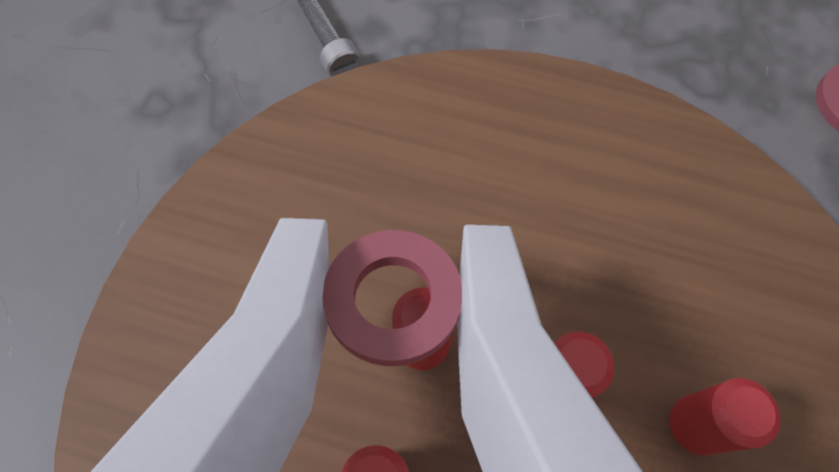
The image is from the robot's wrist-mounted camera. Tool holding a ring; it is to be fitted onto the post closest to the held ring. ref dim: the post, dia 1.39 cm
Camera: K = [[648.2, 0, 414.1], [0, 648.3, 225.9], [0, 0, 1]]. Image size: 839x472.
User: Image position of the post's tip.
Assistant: [424, 315]
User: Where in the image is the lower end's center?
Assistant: [392, 299]
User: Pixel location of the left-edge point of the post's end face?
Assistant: [401, 315]
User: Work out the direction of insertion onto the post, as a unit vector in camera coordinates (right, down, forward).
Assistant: [-0.01, 0.39, 0.92]
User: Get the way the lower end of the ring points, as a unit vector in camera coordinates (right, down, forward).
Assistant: [-0.01, 0.47, 0.88]
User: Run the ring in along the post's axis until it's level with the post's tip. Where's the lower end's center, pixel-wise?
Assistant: [393, 311]
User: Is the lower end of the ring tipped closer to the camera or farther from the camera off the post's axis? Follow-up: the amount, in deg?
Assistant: 5° closer
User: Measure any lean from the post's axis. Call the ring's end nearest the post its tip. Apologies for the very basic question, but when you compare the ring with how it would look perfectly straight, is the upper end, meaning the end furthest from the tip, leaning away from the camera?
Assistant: Yes
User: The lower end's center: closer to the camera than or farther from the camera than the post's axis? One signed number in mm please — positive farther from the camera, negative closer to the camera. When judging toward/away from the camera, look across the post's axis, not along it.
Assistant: +0.8
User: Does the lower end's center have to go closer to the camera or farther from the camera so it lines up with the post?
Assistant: Closer
